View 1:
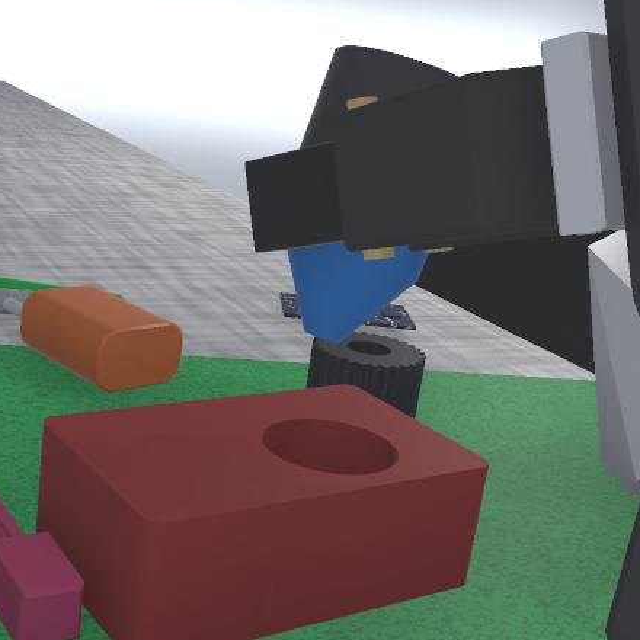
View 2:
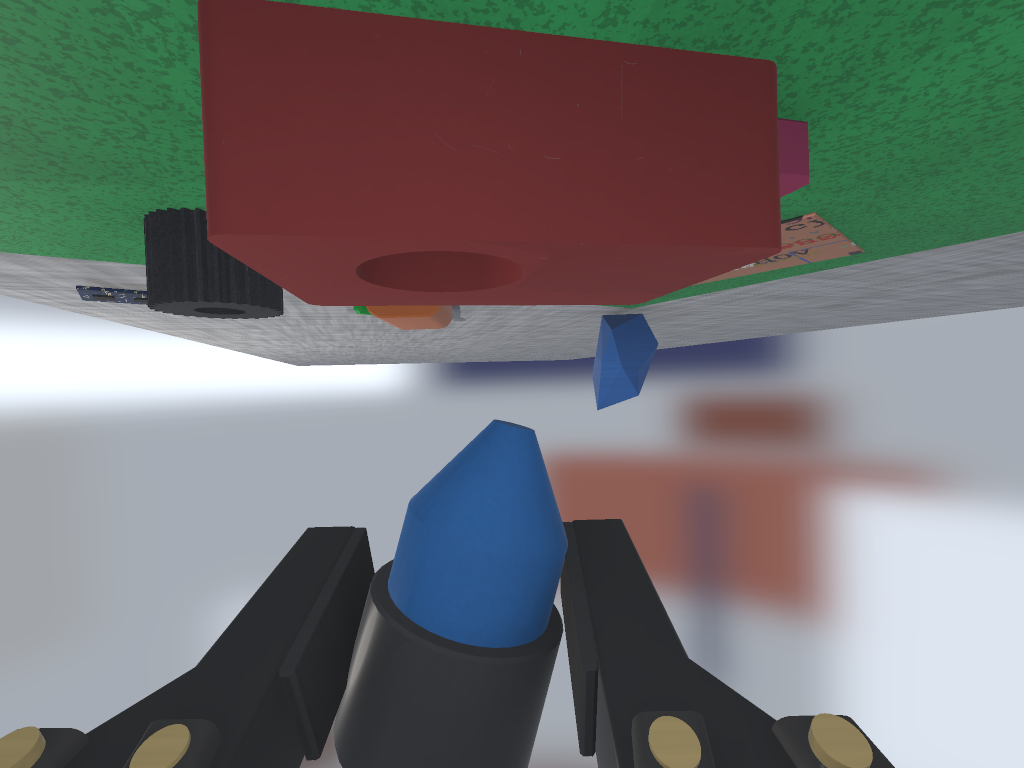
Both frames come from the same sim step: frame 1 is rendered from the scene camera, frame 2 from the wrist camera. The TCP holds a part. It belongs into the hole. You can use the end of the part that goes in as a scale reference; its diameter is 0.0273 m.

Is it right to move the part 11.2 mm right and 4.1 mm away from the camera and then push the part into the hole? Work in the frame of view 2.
Not yet. That move goes the wrong way. Tilt the part's rear end 17° right, pivoting on its tip. Shift the part 11.2 mm left and 4.1 mm away from the camera. Then slide it straight in.
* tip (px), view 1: (321, 336)
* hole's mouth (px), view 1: (329, 445)
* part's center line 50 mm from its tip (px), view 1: (411, 88)
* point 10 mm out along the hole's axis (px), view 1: (336, 400)
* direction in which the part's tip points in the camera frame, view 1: [-0.34, 0.94, 0.09]
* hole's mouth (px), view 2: (442, 275)
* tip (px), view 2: (514, 425)
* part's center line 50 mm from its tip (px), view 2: (438, 714)
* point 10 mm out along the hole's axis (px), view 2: (445, 332)
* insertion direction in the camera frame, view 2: [-0.04, -1.00, -0.01]
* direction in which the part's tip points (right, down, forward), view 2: [0.25, -0.97, 0.01]
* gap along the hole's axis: 26.3 mm
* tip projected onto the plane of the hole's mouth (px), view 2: (508, 268)
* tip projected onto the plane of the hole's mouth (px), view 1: (303, 461)
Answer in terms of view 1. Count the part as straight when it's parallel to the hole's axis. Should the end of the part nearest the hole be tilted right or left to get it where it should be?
right
